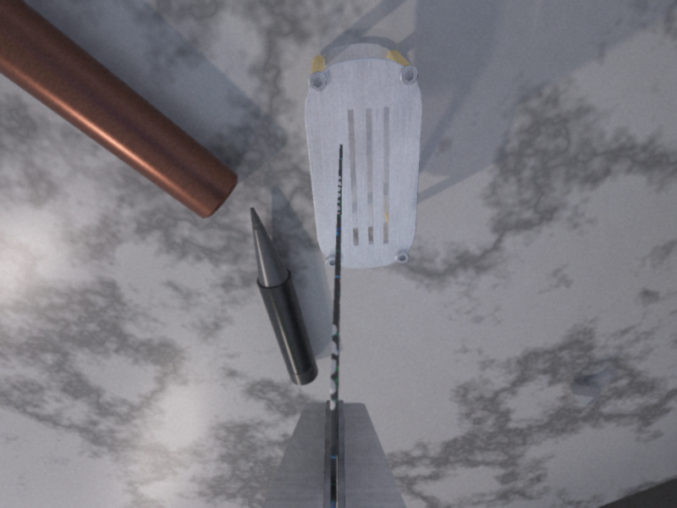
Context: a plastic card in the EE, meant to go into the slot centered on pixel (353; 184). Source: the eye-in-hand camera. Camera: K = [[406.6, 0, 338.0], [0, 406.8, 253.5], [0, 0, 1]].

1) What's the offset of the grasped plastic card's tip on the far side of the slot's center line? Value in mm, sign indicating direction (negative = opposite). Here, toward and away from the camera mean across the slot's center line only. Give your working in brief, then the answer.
Leading end at (340, 223), slot at (353, 184)
Gap along the axis ≈ 23.2 mm
Pushed straight in, it lands at (338, 192)
Its miss has a component of 6.0 px to the far side
Scale that way ≈ 2.41 px/mm
Offset = 6.0 / 2.41 = 2.5 mm
So: 2.5

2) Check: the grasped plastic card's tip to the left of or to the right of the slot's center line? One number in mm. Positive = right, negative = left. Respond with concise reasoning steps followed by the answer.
Leading end at (340, 223), slot at (353, 184)
Gap along the axis ≈ 23.2 mm
Pushed straight in, it lands at (338, 192)
Its miss has a component of 16.5 px left
Scale that way ≈ 2.64 px/mm
Offset = 16.5 / 2.64 = 6.2 mm
So: -6.2

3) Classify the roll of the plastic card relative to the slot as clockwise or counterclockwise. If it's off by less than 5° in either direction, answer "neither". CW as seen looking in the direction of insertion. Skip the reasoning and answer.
neither

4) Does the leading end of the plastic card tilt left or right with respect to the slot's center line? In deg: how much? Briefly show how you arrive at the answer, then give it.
Leading end at (340, 223)
50 mm back along its center line: (337, 332)
If it were straight, that would be at (347, 331)
The difference has a component of 10.1 px left
At about 4.29 px/mm, that's 10.1 / 4.29 = 2.4 mm
Its tail end leans asin(2.4 / 50) = 3° that way, so its leading end points right
So: Right, 3°
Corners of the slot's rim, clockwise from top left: (347, 110), (353, 110), (358, 245), (353, 245)
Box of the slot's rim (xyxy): [347, 110, 358, 245]
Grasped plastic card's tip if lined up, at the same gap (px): (358, 214)
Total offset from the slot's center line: 6.7 mm
